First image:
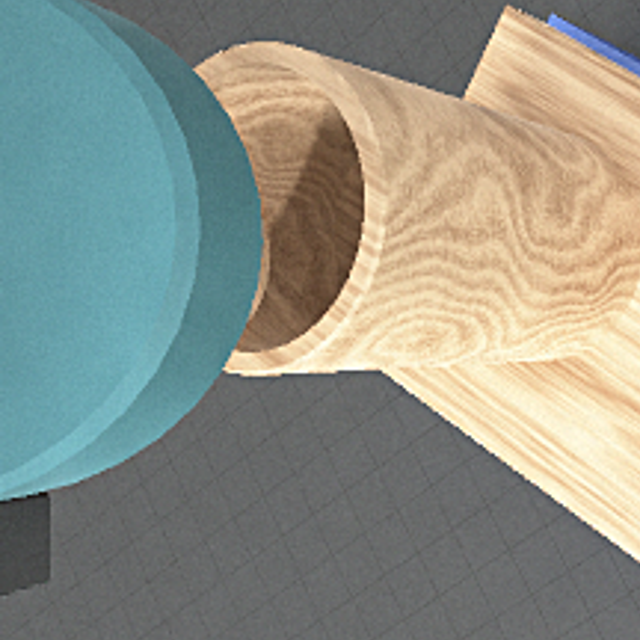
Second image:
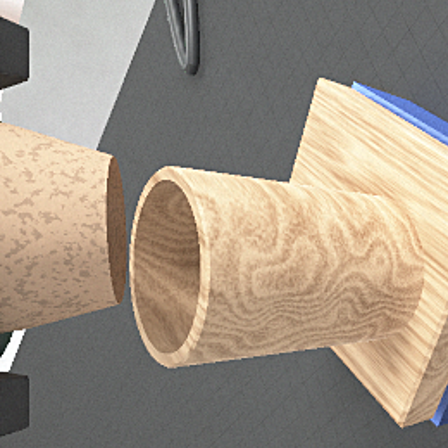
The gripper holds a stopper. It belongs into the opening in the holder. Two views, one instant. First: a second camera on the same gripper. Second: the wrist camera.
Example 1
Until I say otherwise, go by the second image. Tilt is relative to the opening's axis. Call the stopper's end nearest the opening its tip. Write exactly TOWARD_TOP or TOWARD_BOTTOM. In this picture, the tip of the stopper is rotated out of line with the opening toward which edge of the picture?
TOWARD_TOP
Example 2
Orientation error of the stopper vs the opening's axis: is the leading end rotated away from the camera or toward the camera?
toward
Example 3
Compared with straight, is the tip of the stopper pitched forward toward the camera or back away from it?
The tip is pitched forward toward the camera.
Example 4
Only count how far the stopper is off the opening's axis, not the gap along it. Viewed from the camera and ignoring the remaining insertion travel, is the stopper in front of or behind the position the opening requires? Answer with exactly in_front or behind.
in_front
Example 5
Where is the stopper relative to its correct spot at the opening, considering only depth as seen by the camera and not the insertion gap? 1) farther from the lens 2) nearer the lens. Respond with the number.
2
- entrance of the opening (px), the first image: (249, 207)
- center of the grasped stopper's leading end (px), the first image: (142, 257)
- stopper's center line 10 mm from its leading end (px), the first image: (50, 246)
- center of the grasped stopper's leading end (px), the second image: (117, 230)
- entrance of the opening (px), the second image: (163, 267)
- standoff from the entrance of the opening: 7.6 mm
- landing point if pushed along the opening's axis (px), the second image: (171, 233)
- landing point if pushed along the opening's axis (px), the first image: (221, 262)
